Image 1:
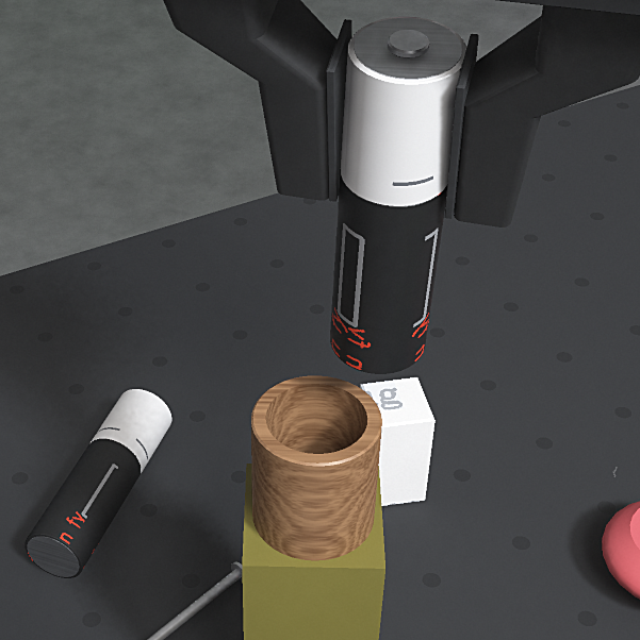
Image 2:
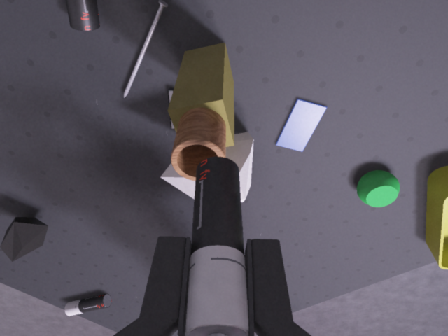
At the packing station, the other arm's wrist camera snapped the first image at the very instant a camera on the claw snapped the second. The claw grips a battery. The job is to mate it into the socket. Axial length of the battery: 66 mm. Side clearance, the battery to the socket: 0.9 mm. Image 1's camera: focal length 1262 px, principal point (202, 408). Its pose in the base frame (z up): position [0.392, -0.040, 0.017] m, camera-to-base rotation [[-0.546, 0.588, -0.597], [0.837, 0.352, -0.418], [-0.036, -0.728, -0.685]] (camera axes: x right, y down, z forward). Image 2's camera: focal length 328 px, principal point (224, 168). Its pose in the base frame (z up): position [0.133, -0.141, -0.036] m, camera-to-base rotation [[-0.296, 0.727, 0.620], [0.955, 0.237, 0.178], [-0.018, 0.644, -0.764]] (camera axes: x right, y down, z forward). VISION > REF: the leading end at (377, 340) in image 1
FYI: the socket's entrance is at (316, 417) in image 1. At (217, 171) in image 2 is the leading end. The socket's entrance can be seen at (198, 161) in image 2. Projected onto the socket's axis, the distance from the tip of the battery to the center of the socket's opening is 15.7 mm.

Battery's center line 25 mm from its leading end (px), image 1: (387, 243)
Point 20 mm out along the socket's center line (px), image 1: (319, 341)
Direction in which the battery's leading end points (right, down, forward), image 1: [0.03, 0.65, 0.76]
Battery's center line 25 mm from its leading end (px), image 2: (217, 220)
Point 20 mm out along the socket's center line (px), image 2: (194, 191)
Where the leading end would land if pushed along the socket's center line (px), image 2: (218, 149)
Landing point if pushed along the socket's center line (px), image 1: (372, 400)

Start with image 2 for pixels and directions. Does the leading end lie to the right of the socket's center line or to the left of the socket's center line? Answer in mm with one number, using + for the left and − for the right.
-9

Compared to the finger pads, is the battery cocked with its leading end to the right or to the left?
Left

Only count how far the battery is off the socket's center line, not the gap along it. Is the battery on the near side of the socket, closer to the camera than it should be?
Yes

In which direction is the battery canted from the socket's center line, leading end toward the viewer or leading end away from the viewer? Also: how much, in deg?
5.4 deg toward
